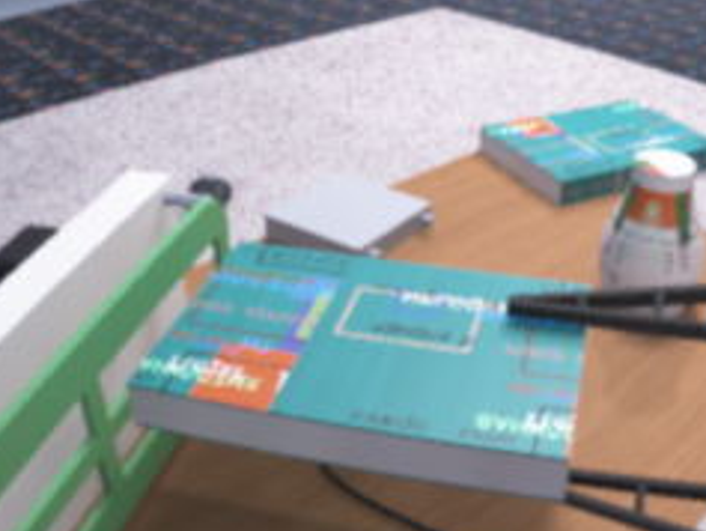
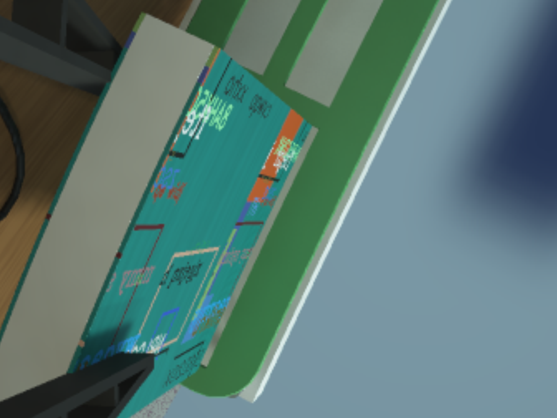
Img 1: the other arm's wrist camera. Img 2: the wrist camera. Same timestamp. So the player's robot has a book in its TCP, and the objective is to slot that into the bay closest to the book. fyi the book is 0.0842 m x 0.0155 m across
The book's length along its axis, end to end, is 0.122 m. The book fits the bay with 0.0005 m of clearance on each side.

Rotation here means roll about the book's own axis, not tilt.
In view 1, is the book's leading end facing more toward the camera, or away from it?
away
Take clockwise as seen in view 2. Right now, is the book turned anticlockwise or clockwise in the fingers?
clockwise
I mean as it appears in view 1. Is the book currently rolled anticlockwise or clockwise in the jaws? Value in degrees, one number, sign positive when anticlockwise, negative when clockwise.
-26
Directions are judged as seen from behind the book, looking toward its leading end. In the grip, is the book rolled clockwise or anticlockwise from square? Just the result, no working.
clockwise
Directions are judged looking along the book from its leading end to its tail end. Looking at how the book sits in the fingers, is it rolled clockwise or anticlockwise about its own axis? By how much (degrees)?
26 degrees anticlockwise
